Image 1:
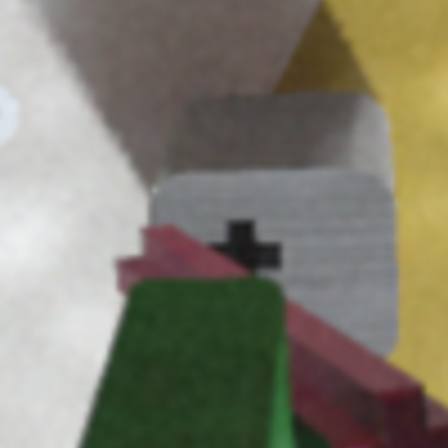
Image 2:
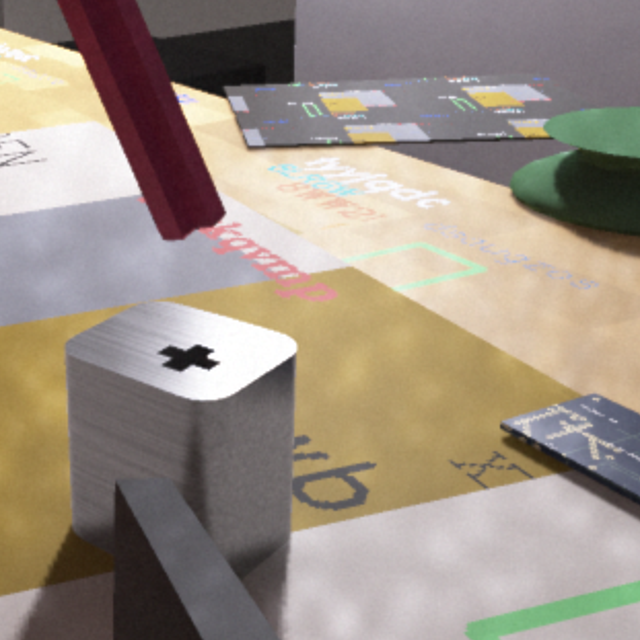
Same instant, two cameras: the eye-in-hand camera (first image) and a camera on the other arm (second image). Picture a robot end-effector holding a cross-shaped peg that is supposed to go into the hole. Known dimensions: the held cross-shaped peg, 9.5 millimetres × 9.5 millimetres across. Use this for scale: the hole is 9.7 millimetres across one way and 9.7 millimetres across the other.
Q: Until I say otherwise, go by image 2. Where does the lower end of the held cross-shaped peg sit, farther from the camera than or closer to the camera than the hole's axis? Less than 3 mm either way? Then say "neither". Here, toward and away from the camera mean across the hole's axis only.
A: closer
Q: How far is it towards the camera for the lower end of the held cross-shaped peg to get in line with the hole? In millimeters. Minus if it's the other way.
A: -11.2
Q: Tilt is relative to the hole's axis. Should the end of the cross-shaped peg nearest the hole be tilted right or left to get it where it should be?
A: left
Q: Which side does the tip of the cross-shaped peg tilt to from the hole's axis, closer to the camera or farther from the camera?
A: closer
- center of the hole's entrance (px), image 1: (242, 256)
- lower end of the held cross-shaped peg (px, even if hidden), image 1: (158, 268)
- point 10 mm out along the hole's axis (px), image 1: (236, 287)
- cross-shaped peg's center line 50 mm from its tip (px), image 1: (291, 372)
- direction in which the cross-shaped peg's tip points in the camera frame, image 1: [-0.27, -0.01, 0.96]
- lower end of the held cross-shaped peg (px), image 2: (193, 226)
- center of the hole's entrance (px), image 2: (189, 357)
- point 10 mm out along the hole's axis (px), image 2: (189, 298)
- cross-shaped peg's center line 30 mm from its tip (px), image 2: (107, 27)
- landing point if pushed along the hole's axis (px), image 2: (193, 392)
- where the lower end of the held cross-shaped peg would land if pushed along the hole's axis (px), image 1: (180, 190)
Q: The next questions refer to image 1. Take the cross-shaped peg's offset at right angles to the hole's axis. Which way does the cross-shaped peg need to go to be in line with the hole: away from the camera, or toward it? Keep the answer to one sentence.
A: It needs to go away from the camera.
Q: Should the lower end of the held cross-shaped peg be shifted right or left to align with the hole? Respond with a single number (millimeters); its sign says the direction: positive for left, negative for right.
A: -9.0
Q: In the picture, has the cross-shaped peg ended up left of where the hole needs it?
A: Yes
